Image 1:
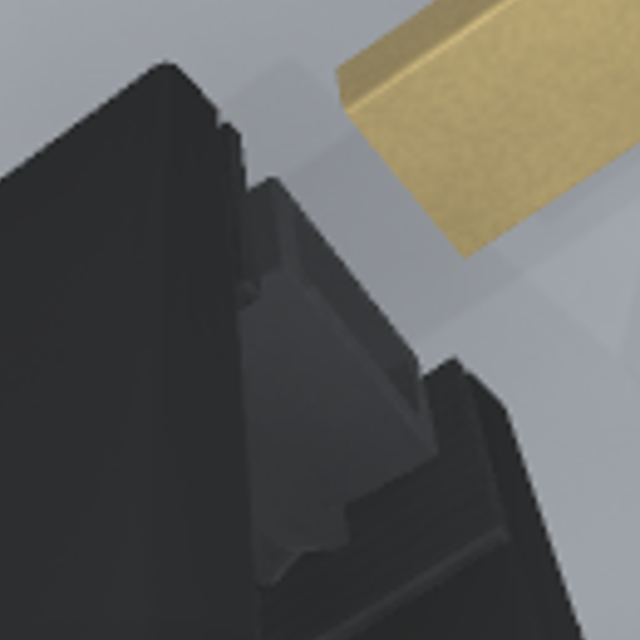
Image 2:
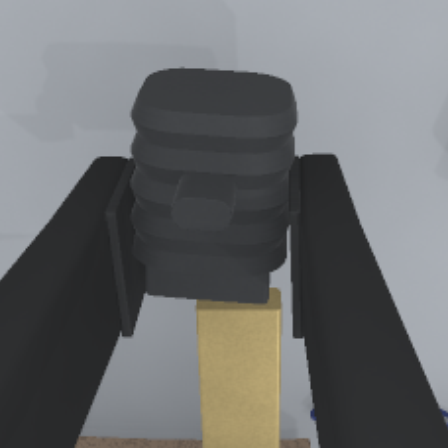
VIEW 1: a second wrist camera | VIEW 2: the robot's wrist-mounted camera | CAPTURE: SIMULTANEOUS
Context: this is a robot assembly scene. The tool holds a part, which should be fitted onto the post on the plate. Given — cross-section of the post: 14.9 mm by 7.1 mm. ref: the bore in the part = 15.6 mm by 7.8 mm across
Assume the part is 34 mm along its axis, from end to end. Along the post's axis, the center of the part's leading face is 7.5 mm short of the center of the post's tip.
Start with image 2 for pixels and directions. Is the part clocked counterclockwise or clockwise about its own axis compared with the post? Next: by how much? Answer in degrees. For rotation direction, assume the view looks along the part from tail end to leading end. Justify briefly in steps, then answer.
Across its leading end, its midline runs from [150, 277] to [269, 286]
Matched to the post, that would run from [150, 278] to [269, 284]
So it's rolled about 3° clockwise
Final answer: 3 degrees clockwise

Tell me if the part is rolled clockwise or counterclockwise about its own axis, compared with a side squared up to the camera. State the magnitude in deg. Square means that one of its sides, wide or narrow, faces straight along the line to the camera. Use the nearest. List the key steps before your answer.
Across its leading end, its midline runs from [150, 277] to [269, 286]
Square to the camera, that would run from [150, 279] to [269, 283]
So it's rolled about 4° clockwise
Final answer: 4 degrees clockwise

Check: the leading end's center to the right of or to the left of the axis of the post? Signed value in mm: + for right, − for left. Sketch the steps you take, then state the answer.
Leading end at [209, 282], post at [238, 298]
Gap along the axis ≈ 7.5 mm
Pushed straight on, it lands at [210, 318]
Its miss has a component of 28.5 px left
Scale that way ≈ 5.78 px/mm
Offset = 28.5 / 5.78 = 4.9 mm
Final answer: -4.9

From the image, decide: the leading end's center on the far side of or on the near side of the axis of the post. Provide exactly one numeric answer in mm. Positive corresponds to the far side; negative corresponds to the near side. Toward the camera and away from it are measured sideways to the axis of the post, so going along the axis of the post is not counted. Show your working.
Image 2: leading end at [209, 282], post at [238, 298]
Image 1: leading end at [357, 314], post at [400, 163]
Let g be the gap along the axis, d the offset away from image 2's camera, and s the offset to the right in image 2
s ≈ -4.9 mm
In image 2 it looks 2.9 mm out along the axis: 0.83 g + 0.55 d + 0.01 s = 2.9
In image 1 it looks 8.1 mm out along the axis: 0.98 g - 0.17 d + 0.08 s = 8.1
Solving: g = 7.6 mm, d = -6.1 mm
Final answer: -6.1

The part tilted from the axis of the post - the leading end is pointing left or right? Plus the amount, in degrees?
3 degrees left

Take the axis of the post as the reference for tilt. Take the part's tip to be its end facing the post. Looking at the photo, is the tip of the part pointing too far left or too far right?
It's pointing too far left.
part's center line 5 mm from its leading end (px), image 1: [294, 349]
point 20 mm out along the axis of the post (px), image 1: [167, 314]
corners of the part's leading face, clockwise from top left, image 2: [155, 259], [269, 267], [268, 305], [144, 296]
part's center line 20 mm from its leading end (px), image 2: [213, 174]
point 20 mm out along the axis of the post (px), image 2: [237, 199]
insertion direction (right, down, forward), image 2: [-0.02, 0.97, 0.24]
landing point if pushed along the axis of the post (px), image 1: [450, 255]

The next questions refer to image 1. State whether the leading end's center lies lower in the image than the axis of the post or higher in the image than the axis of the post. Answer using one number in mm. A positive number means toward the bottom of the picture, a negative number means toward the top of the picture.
+7.1

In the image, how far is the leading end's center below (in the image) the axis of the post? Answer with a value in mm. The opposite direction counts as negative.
+7.1
